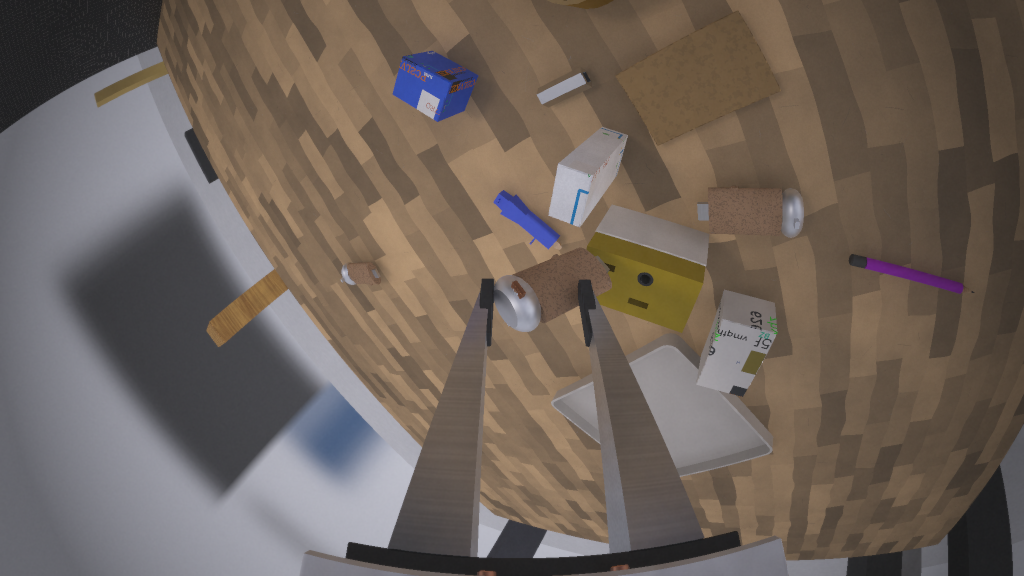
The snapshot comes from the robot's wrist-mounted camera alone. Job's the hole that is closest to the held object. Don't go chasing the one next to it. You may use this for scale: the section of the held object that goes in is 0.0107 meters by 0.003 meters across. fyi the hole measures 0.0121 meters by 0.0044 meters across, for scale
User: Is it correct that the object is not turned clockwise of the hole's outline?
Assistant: No
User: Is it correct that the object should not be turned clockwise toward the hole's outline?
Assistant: Yes
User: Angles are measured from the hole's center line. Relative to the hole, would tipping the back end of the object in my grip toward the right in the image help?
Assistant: Yes
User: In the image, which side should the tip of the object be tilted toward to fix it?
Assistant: Left
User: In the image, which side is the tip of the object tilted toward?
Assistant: Right
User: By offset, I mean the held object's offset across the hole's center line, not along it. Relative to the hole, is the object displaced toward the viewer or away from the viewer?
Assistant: Toward the viewer
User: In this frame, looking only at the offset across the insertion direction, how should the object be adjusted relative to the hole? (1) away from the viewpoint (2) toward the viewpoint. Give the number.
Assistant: 1
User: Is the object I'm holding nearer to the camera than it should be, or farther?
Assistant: It's nearer than it should be.
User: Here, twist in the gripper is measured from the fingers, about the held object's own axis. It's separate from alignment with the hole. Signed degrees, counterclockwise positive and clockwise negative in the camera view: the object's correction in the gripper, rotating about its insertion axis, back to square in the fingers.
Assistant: 19.0°
